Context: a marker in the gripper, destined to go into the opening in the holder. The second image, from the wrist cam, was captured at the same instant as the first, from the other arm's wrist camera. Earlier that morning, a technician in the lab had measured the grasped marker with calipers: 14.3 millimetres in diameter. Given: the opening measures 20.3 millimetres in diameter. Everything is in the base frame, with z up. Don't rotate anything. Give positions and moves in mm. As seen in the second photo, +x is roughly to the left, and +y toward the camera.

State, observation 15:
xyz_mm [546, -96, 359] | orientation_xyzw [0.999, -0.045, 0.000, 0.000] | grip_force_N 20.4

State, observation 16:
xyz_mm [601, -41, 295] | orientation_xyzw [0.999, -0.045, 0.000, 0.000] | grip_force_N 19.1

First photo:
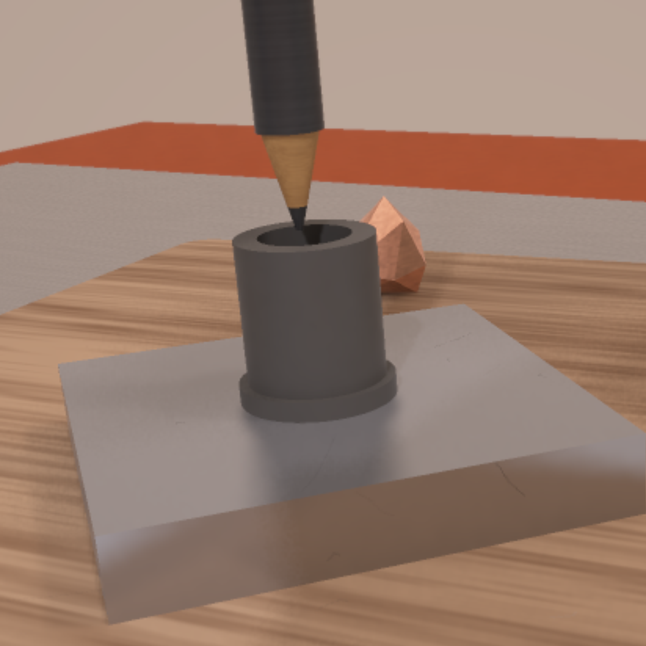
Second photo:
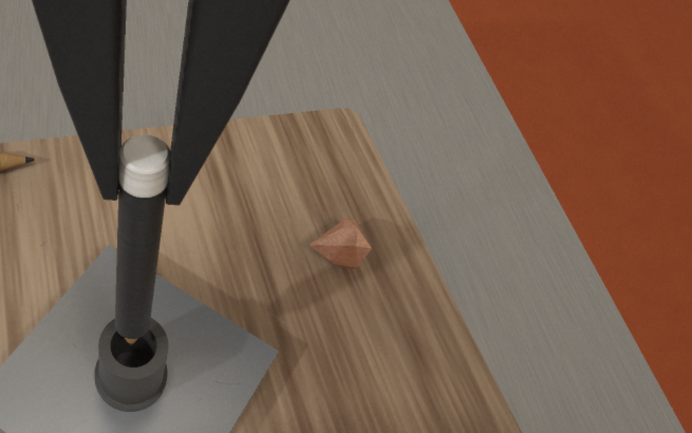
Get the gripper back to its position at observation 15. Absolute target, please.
[546, -96, 359]

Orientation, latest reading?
[0.999, -0.045, 0.000, 0.000]

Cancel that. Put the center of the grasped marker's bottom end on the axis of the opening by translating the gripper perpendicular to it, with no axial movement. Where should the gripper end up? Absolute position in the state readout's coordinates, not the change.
[600, -41, 295]
